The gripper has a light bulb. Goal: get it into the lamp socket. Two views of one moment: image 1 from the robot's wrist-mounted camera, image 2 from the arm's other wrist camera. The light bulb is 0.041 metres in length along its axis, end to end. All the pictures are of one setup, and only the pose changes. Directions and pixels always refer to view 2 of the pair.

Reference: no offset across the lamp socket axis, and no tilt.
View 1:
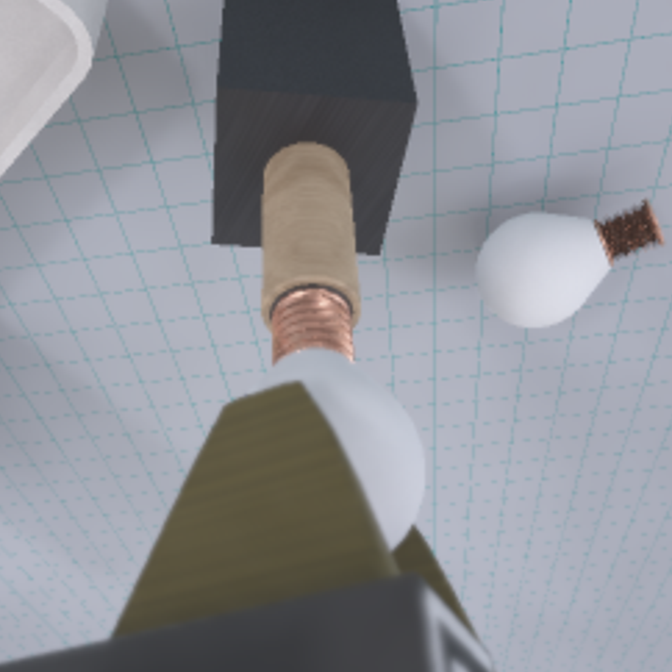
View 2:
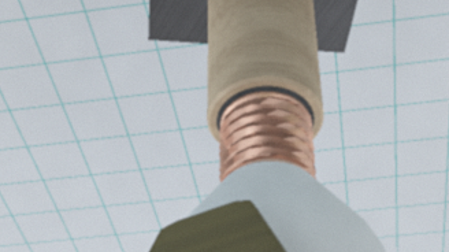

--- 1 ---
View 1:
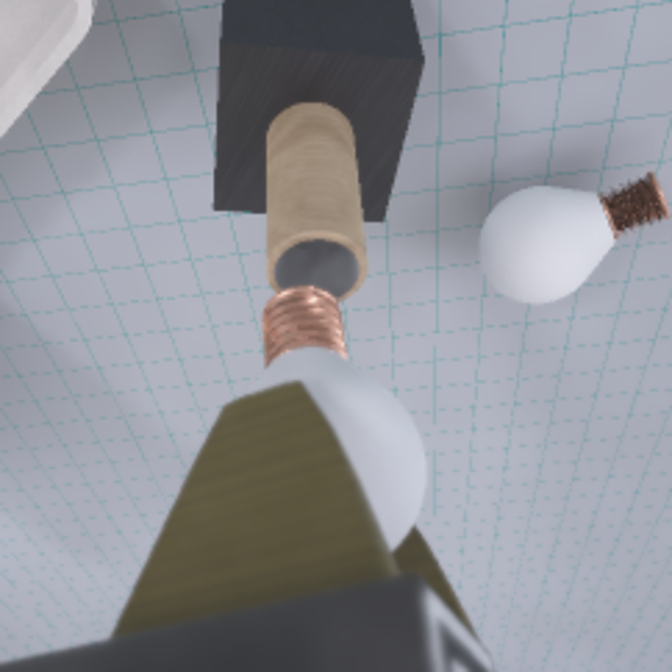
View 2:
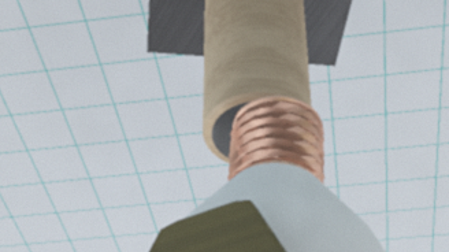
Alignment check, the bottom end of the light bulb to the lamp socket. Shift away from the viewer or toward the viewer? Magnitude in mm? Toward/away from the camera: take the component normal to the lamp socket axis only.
4.7 mm away

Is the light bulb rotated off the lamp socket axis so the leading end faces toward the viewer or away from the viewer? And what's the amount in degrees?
1.7 deg away

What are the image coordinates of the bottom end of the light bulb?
x=277, y=126

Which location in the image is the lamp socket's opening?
x=257, y=134

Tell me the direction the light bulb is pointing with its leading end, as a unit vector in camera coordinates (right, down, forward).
[0.06, -0.77, 0.63]

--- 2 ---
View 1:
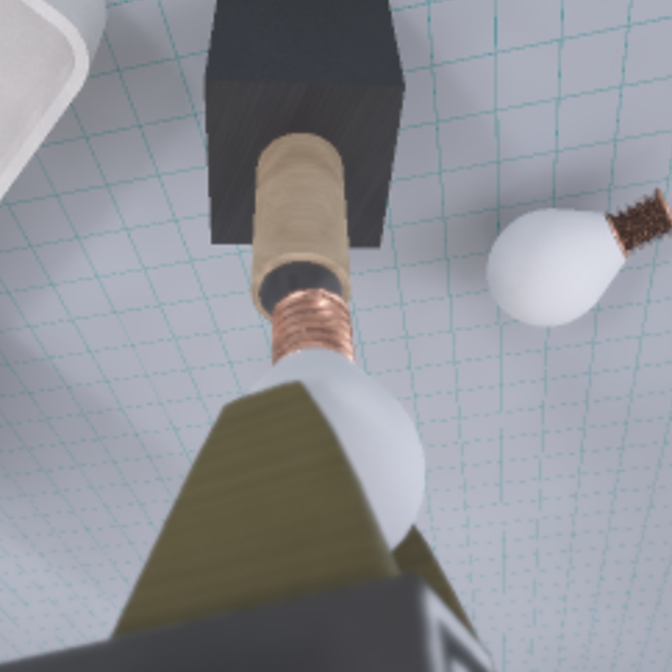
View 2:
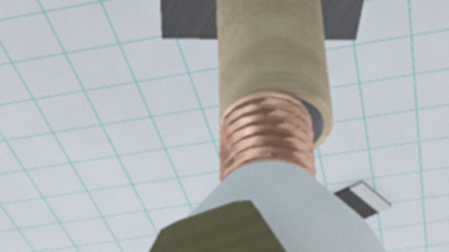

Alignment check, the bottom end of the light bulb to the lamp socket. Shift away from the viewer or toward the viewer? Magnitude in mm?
2.9 mm away

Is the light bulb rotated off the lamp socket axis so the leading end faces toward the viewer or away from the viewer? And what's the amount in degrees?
3.7 deg away

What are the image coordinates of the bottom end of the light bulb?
x=265, y=122

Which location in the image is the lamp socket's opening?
x=276, y=127

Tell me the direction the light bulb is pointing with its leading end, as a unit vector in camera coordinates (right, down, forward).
[0.00, -0.79, 0.62]

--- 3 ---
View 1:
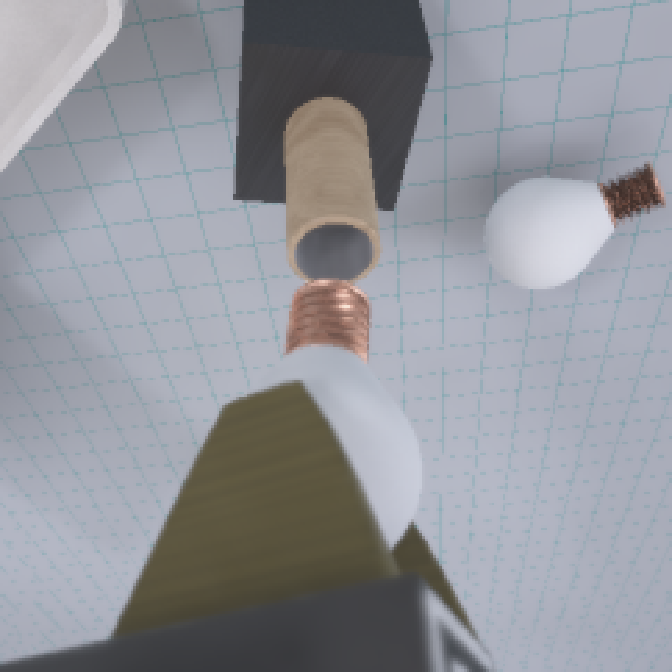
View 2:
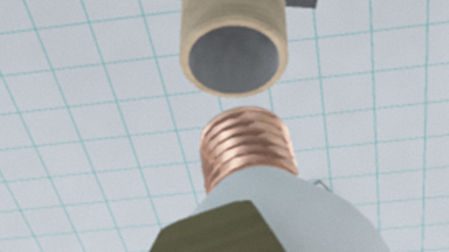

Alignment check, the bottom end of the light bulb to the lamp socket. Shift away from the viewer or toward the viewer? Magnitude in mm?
2.0 mm toward

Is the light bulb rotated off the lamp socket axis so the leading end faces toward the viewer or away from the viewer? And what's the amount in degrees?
6.2 deg away

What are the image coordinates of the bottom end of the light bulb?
x=243, y=139

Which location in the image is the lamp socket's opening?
x=233, y=61

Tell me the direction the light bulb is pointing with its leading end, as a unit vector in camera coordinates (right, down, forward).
[-0.11, -0.71, 0.69]
